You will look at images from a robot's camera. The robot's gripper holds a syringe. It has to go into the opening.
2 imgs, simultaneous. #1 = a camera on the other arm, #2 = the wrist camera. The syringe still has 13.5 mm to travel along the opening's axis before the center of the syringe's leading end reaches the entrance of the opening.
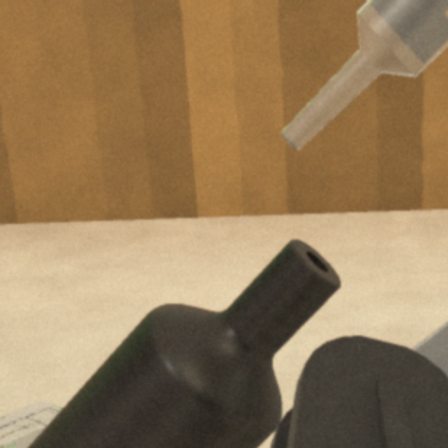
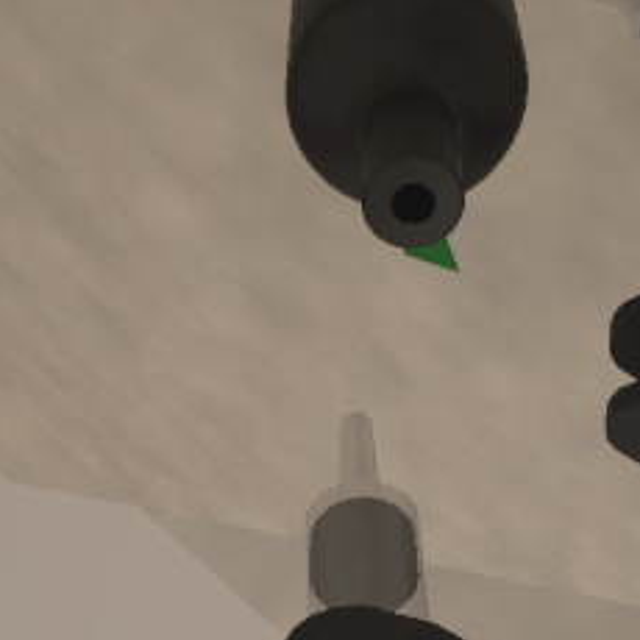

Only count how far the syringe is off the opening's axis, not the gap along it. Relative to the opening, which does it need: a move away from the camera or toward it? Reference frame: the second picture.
toward
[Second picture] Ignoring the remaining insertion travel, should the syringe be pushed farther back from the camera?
No.
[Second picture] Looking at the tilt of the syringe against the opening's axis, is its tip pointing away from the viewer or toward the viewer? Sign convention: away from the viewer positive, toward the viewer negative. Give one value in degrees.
3.5
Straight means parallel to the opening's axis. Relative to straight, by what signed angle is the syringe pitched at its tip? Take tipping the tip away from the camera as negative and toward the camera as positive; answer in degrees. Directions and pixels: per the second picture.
-3.5°
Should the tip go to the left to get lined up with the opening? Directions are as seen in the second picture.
No
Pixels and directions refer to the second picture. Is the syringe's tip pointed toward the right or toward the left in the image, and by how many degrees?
Toward the left, 1.8°
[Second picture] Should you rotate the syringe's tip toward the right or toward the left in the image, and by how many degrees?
Toward the right, 1.8°
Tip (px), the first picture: (289, 141)
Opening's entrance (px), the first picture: (317, 261)
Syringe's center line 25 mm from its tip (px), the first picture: (420, 11)
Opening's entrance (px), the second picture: (413, 204)
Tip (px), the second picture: (356, 424)
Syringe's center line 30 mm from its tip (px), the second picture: (366, 599)
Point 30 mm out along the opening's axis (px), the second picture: (423, 364)
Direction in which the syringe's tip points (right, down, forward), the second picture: [0.00, -0.67, 0.74]
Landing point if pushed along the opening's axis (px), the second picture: (355, 355)
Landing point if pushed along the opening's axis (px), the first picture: (228, 209)
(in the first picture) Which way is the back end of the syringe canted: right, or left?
It's canted right.
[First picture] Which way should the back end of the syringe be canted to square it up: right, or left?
It should be canted left.
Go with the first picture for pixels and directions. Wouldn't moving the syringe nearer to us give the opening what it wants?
No
